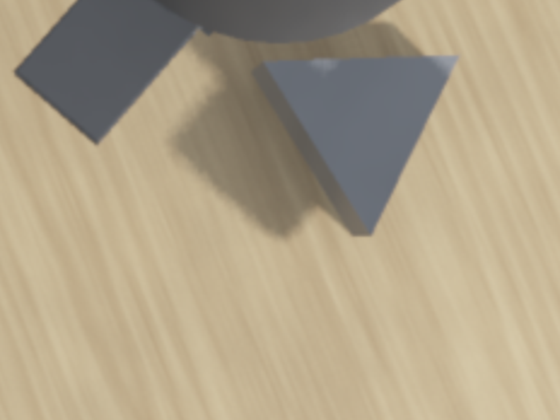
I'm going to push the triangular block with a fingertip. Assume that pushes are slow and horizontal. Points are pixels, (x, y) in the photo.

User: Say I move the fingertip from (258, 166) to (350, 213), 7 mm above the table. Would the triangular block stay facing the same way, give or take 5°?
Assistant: No
